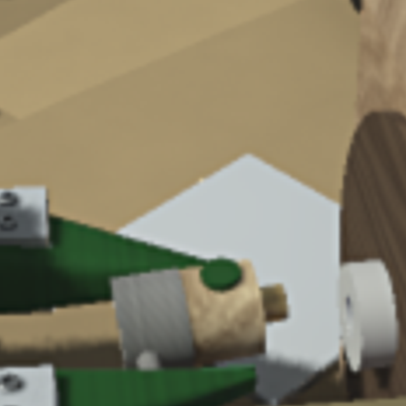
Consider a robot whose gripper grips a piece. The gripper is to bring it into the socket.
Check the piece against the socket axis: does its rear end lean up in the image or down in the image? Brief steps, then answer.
Tip at (284, 301)
30 mm back along its center line: (138, 326)
If it were straight, that would be at (137, 316)
The difference has a component of 9.8 px down in the image
At about 4.97 px/mm, that's 9.8 / 4.97 = 2.0 mm
Its rear end leans asin(2.0 / 30) = 4° that way, so its tip points up in the image
So: Down

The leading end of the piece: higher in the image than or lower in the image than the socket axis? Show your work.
Tip at (284, 301), socket at (349, 317)
Gap along the axis ≈ 10.7 mm
Pushed straight in, it lands at (336, 296)
Its miss has a component of 22.3 px up in the image
Scale that way ≈ 4.98 px/mm
Offset = 22.3 / 4.98 = 4.5 mm
So: Higher

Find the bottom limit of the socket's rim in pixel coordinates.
(351, 337)

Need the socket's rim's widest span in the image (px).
41 px

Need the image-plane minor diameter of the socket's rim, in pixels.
8 px

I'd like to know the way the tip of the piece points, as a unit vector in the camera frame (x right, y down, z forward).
[0.98, -0.15, 0.16]
